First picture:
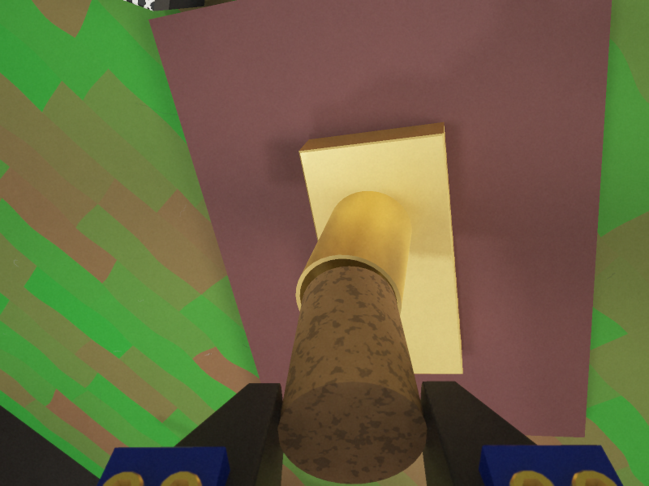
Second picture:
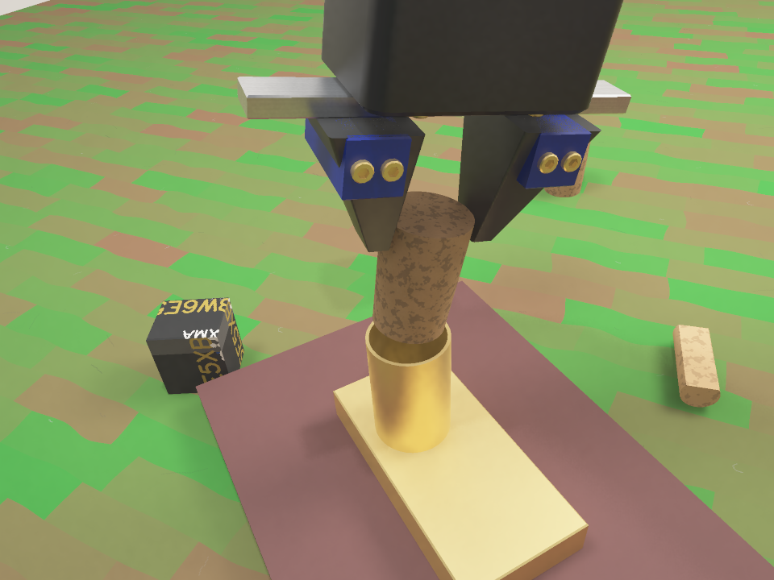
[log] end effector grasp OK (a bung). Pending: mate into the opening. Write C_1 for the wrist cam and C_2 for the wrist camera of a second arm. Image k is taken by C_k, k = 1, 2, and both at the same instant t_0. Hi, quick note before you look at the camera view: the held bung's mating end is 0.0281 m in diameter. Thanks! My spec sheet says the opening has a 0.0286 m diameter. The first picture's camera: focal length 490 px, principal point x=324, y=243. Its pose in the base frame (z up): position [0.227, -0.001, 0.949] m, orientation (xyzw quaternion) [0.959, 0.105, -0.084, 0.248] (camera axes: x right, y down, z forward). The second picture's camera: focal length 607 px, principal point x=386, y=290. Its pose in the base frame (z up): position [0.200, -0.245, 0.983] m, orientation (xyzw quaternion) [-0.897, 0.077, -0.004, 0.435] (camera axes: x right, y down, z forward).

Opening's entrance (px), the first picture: x=347, y=301
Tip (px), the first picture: x=348, y=306
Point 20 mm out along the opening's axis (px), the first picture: x=333, y=345
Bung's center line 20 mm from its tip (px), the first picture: x=350, y=355
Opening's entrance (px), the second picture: x=408, y=335
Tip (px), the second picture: x=408, y=319
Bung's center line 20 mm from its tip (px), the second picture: x=417, y=274
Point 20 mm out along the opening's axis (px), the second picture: x=405, y=292
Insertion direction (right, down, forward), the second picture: [0.06, 0.78, 0.62]
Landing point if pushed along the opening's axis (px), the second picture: x=409, y=330
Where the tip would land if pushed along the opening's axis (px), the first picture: x=352, y=295
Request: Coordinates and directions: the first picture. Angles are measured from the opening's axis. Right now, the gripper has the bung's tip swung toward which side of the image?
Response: Left
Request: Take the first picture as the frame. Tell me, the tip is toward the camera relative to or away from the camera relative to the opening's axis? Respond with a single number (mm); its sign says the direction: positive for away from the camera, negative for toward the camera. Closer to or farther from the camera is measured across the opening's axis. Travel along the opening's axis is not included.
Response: -2
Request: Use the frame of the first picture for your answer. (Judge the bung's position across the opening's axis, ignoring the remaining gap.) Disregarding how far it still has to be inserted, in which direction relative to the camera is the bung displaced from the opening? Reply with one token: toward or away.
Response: toward
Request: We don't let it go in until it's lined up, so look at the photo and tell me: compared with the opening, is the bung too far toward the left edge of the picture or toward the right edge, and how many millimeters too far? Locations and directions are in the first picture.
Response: Toward the right edge, 1 mm
